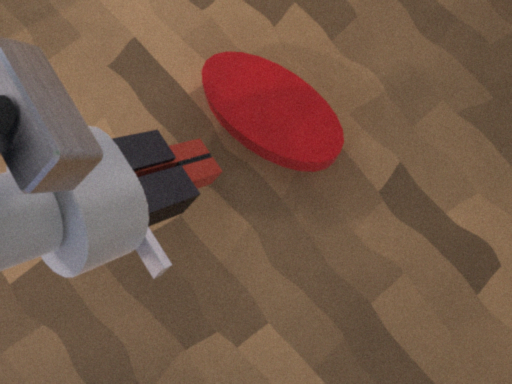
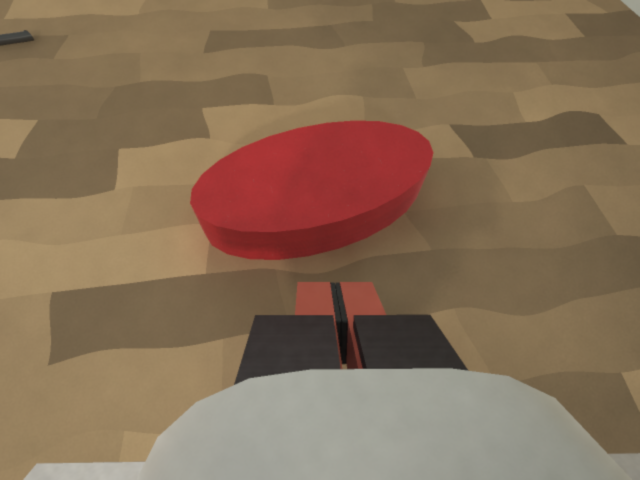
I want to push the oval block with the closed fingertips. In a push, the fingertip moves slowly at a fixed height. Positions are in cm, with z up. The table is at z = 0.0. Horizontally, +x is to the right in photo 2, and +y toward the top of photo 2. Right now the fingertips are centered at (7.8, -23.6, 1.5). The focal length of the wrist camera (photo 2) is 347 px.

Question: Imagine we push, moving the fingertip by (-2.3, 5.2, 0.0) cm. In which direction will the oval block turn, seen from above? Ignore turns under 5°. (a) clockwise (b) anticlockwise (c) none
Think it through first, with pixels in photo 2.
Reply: The push goes from (334, 300) to (281, 193).
In photo 2, it goes mostly up.
The center of mass is at (317, 187). Projected to the push's height, it's at (318, 183).
The push's line passes left of the center of mass.
Pushing up, left of the center of mass, turns it clockwise.
Answer: a
